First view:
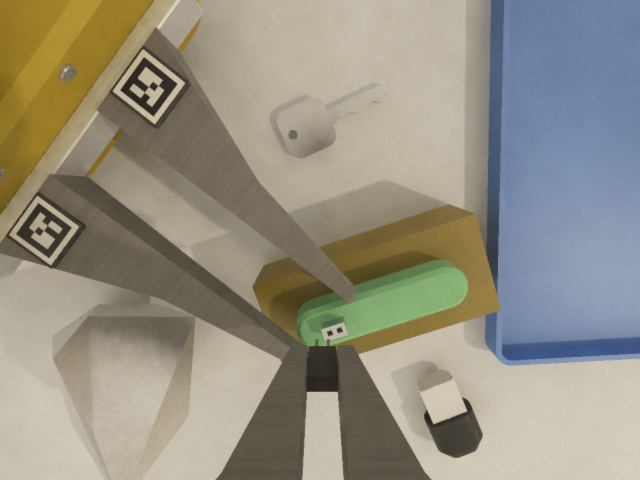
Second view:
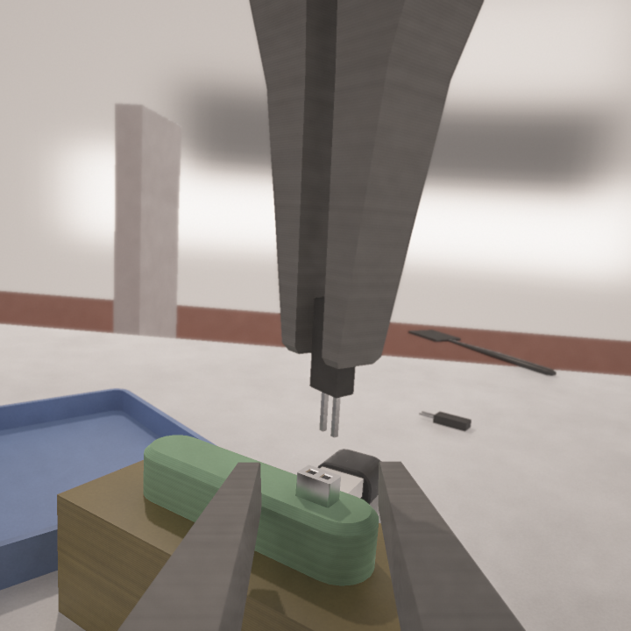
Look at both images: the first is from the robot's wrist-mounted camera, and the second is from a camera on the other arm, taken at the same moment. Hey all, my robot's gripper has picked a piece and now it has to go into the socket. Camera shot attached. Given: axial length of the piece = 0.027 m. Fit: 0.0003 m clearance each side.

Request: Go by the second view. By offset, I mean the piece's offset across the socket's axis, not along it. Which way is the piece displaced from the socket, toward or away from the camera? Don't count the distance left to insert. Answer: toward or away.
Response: toward
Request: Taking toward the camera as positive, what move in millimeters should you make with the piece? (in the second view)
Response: -4 mm
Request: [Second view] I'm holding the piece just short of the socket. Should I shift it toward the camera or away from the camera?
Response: I should shift it away from the camera.
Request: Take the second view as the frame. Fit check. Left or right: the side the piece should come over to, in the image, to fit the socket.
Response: Left
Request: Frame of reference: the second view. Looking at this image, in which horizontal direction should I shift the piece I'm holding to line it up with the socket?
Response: To the left.
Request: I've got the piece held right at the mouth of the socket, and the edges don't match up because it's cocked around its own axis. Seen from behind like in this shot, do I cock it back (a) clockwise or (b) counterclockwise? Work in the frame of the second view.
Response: b
